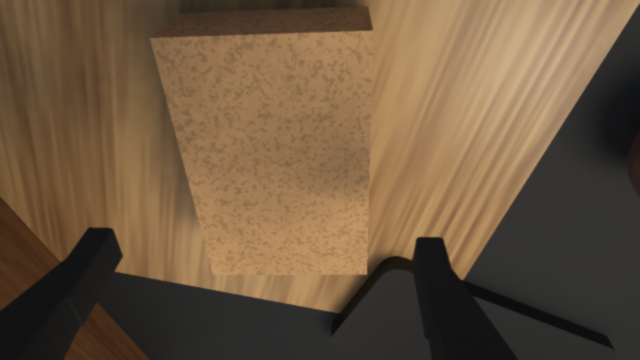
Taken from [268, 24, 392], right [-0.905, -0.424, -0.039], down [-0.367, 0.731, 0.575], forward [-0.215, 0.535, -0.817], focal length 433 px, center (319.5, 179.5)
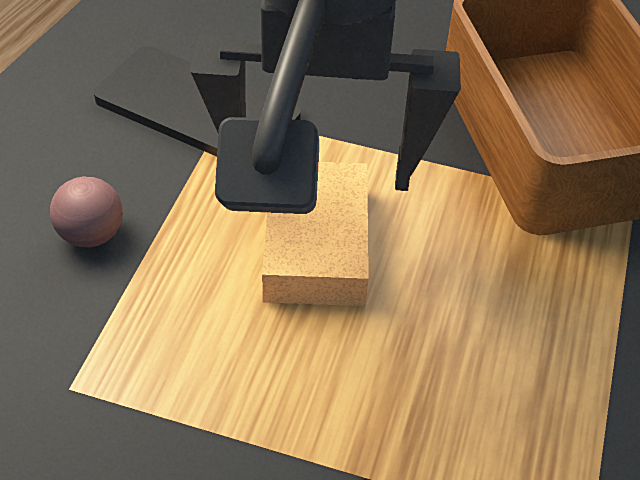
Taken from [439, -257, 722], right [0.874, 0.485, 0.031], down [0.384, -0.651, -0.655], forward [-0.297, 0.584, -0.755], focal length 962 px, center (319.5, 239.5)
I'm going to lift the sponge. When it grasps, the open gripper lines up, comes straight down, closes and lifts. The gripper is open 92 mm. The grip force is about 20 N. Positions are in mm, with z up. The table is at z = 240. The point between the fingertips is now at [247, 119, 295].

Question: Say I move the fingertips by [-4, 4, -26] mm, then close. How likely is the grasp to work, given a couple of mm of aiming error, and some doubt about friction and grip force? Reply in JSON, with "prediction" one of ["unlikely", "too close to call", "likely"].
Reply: {"prediction": "too close to call"}
